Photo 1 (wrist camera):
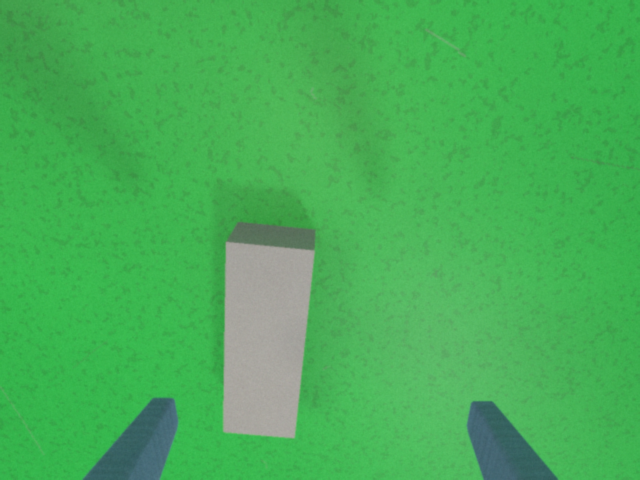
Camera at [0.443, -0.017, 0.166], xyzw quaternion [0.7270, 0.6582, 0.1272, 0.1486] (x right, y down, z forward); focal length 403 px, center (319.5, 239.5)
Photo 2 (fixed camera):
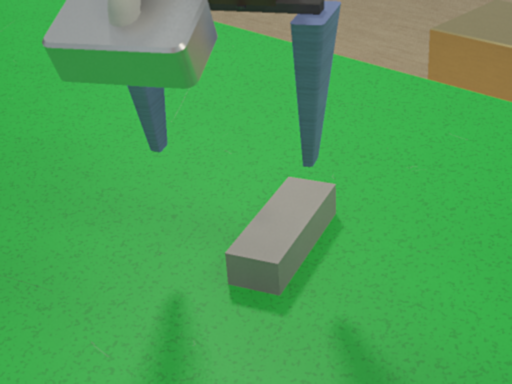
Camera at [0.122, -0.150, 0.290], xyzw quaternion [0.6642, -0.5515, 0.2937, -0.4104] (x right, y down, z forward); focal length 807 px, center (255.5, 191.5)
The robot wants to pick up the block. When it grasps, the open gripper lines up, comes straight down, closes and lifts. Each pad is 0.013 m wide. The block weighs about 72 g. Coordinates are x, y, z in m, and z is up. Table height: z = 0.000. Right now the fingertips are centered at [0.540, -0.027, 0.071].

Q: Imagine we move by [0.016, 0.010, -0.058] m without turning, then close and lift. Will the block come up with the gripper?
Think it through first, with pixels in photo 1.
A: Open fingertips: [249, 338] and [448, 340]
Their height above the table: 0.014 m
Way in: a finger hits the block at [243, 341].
Answer: No
